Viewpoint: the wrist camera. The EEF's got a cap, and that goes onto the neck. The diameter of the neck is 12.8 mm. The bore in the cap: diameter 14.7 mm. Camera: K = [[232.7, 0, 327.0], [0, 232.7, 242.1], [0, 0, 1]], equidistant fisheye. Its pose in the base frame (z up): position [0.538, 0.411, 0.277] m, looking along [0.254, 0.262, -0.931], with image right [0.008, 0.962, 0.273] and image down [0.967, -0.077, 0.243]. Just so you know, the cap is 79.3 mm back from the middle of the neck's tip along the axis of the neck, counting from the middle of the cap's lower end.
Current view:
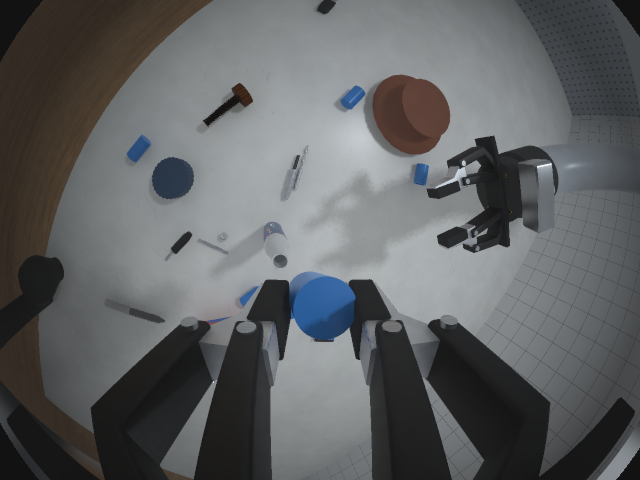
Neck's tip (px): (280, 261)

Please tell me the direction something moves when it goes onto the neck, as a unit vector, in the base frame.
[0.00, 0.00, -1.00]
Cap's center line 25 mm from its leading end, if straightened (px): (326, 329)

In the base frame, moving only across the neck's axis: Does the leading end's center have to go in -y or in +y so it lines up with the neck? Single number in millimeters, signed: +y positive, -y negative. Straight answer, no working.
-5.9

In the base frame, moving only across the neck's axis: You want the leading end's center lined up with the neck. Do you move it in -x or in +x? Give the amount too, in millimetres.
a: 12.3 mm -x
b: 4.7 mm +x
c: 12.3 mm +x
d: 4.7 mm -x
c

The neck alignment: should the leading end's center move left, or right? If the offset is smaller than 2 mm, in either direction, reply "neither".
Left

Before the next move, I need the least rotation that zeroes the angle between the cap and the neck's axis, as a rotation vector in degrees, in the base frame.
[-1, 18, 0]
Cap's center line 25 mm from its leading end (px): (323, 306)
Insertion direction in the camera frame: [-0.27, -0.24, 0.93]

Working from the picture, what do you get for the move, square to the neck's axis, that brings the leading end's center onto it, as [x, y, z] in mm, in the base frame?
[12.3, -5.9, 0.0]
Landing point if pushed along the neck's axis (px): (287, 244)
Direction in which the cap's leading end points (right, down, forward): [-0.23, 0.07, 0.97]

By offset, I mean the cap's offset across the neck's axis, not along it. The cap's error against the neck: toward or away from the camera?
Toward

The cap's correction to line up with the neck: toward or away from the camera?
Away
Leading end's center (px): (309, 294)

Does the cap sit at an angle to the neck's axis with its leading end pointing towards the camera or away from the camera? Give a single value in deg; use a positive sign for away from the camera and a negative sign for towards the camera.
18

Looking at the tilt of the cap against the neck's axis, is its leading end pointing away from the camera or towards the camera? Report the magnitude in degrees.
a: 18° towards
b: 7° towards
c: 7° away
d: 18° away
d
